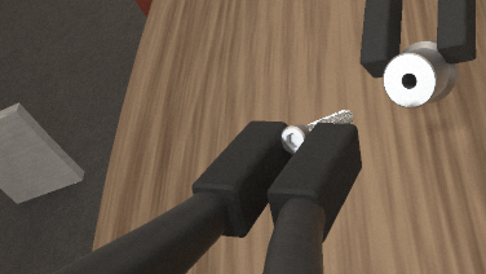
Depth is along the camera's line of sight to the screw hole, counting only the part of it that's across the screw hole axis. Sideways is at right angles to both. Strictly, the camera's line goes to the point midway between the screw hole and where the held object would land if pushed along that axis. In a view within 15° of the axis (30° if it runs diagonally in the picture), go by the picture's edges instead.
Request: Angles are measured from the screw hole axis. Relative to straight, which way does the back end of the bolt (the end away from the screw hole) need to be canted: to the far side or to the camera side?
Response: Camera side
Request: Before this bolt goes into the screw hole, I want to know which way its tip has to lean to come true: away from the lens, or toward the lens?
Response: Away from the lens
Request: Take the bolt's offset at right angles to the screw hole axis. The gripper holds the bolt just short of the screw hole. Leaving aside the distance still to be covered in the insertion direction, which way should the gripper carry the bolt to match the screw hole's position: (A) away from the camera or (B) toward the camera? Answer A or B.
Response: B
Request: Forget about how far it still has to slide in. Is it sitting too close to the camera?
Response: No
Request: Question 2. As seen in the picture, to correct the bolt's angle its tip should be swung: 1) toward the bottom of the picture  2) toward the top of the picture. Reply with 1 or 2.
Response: 2
